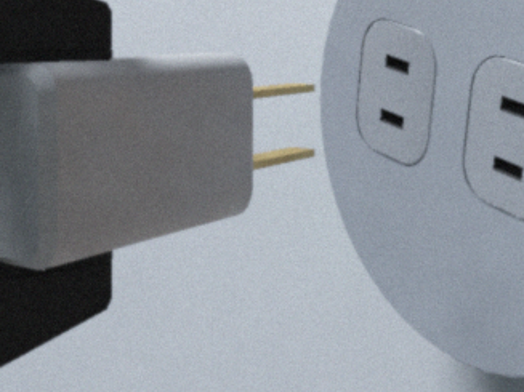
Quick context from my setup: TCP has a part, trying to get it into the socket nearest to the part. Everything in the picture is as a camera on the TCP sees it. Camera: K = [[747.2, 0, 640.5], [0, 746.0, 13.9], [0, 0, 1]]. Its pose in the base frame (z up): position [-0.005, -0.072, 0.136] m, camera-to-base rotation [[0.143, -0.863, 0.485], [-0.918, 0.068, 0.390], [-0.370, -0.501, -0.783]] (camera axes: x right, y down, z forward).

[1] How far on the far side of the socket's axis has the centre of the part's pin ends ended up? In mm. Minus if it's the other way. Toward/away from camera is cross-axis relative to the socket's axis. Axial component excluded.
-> -1.2

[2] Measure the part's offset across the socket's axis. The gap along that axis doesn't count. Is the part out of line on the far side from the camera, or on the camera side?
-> On the camera side, 1.2 mm.

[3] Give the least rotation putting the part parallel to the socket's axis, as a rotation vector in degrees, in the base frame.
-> [-9, -2, -5]

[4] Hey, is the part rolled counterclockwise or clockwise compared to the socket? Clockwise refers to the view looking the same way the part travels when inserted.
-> counterclockwise

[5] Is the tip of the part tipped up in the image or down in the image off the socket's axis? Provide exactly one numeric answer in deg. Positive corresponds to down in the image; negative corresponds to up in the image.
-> 1

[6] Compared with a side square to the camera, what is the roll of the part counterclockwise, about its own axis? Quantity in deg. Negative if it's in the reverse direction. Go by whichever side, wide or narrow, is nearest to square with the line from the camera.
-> -10

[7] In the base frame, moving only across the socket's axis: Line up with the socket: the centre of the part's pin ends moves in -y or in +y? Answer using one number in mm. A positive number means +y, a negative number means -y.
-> 1.4

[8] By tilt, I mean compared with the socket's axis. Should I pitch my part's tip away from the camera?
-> No.

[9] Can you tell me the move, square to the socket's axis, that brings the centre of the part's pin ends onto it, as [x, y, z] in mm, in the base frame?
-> [2.0, 1.4, 0.9]

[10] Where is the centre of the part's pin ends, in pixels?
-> [304, 119]

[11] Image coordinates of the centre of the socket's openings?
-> [394, 91]

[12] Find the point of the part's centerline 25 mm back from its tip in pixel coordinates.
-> [183, 138]

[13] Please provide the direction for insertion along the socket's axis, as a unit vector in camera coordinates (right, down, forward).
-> [0.54, -0.05, 0.84]

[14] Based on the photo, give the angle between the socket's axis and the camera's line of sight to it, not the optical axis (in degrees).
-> 52

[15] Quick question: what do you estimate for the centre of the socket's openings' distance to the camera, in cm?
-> 17.7 cm

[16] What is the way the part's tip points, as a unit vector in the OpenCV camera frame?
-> [0.39, 0.00, 0.92]

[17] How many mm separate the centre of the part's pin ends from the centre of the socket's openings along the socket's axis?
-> 23.0 mm

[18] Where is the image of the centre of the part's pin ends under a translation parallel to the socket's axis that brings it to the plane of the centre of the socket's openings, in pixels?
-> [399, 101]
